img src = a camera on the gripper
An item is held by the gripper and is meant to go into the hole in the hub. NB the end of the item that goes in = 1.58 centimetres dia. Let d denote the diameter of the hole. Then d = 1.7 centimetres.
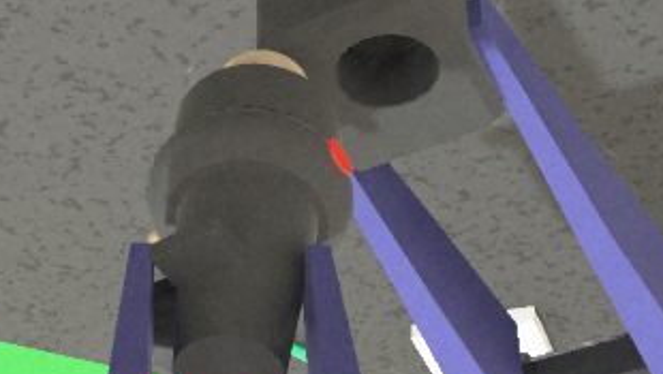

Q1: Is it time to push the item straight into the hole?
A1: Not yet. Swing the item's back end 3 degrees to the right and 12 degrees further from the camera, pivoting on its tip. Shift the item 20.5 mm to the right and 0.7 mm nearer to the camera. Then slide it straight in.
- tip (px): (262, 88)
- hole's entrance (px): (386, 72)
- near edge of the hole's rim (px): (387, 35)
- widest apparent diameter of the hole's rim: 103 px
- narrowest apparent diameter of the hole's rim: 71 px
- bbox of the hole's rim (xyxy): [335, 36, 438, 107]
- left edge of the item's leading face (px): (218, 88)
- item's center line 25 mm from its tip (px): (251, 182)
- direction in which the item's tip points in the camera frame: [0.09, -0.67, 0.73]
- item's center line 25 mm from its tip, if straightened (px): (261, 206)
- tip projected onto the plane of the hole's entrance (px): (262, 80)
